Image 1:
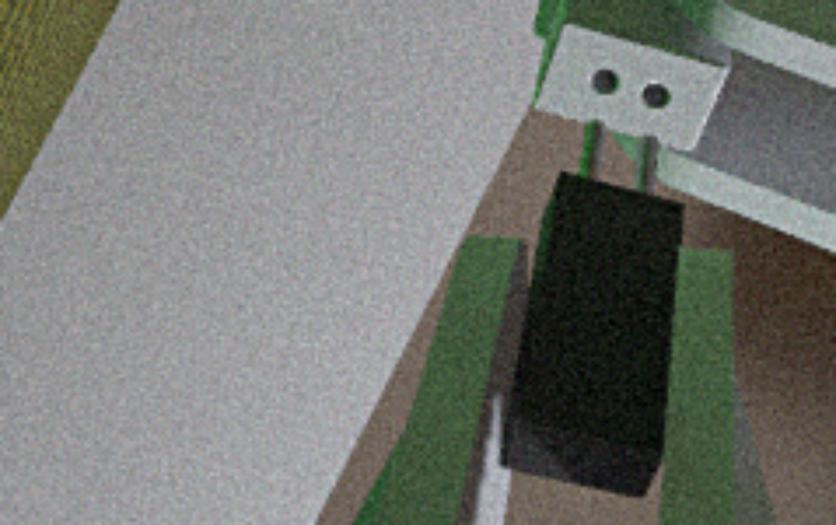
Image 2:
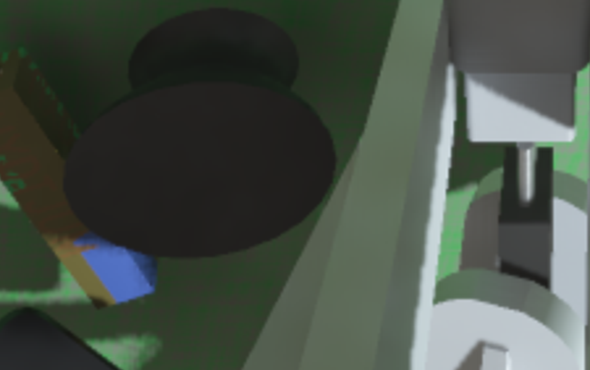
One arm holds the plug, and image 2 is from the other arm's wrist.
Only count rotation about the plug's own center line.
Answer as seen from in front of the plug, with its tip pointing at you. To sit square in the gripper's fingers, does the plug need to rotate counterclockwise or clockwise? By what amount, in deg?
clockwise, 15°
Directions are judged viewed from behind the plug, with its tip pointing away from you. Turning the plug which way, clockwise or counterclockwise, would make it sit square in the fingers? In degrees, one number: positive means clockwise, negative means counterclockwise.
-15
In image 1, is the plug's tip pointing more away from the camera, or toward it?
away
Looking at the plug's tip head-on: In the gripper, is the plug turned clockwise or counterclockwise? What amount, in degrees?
counterclockwise, 15°
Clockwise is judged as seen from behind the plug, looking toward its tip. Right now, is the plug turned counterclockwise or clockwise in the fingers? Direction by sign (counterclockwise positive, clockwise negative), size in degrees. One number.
-15
